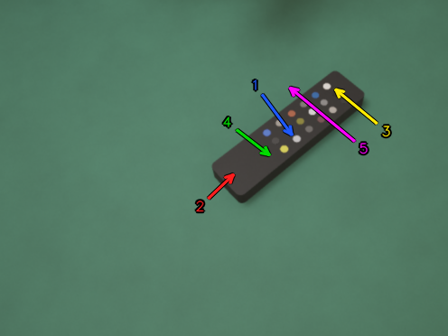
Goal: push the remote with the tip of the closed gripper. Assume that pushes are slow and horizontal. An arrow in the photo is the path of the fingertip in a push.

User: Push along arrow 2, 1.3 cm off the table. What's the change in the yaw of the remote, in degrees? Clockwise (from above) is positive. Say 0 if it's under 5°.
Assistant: 0
